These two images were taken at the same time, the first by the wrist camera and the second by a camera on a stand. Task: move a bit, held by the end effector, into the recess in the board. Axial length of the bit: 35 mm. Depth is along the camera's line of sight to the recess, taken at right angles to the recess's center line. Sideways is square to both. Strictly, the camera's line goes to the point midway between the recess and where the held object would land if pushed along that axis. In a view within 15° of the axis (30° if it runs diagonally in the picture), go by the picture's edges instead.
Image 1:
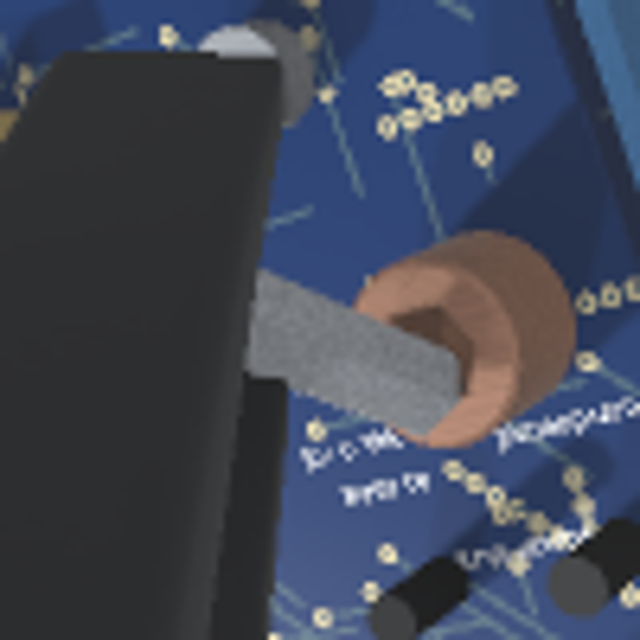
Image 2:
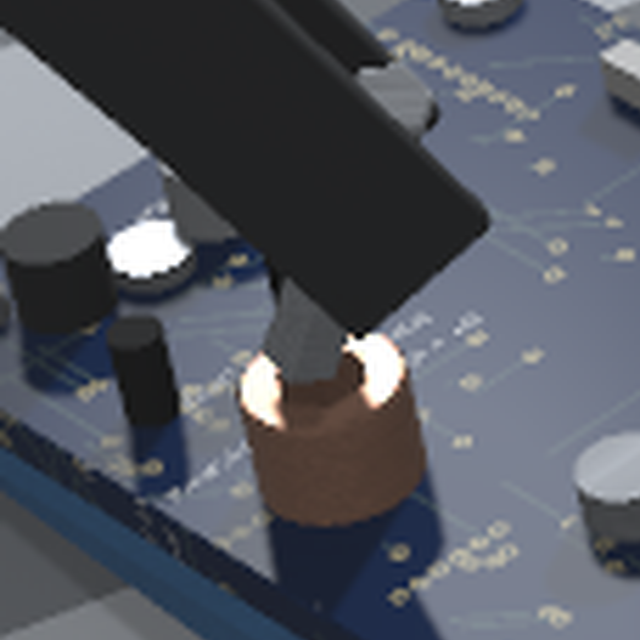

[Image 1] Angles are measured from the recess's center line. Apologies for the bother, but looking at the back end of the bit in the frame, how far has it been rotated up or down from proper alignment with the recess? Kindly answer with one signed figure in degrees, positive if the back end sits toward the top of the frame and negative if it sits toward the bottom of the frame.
+30°

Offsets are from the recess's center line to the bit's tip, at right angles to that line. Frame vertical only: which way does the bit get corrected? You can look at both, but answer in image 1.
Toward the top
